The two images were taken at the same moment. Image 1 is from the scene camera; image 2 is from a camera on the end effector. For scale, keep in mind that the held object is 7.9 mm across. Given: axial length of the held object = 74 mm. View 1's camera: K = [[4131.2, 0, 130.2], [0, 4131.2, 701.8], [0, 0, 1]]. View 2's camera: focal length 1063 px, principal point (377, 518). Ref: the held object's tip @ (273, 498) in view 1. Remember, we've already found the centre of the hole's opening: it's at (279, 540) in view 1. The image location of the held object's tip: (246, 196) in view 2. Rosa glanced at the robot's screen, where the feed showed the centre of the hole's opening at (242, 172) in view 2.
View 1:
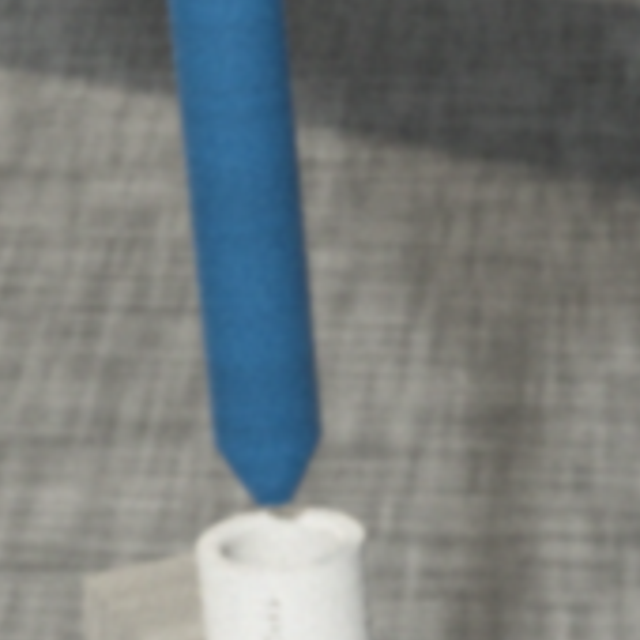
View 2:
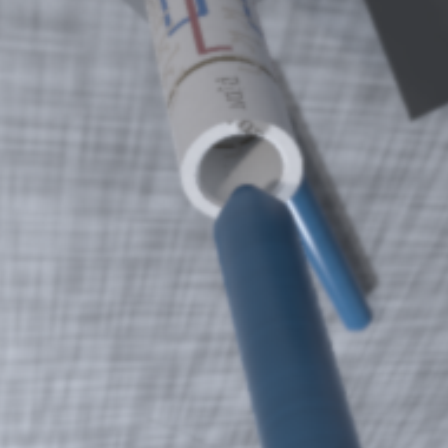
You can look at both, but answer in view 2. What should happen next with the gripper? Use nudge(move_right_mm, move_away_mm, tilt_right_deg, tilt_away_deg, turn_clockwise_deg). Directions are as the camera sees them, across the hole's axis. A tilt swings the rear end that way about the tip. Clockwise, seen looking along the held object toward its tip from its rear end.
nudge(0.2, -0.2, 0, 1, 0)
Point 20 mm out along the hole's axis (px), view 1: (254, 274)
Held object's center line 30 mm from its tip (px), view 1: (234, 88)
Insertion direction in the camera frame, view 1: [0.10, 0.90, 0.42]
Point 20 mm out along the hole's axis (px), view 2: (279, 318)
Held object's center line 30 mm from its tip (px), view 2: (307, 434)
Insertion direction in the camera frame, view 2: [-0.23, -0.81, 0.54]
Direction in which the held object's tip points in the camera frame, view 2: [-0.23, -0.80, 0.55]
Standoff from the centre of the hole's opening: 3 mm
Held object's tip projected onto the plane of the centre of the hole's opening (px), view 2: (240, 174)
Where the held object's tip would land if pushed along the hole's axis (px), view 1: (278, 542)
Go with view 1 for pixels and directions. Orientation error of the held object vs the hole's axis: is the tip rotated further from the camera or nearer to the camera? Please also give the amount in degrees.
Nearer, 1 deg
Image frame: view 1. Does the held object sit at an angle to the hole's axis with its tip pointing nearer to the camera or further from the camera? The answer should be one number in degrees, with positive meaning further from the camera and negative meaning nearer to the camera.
-1
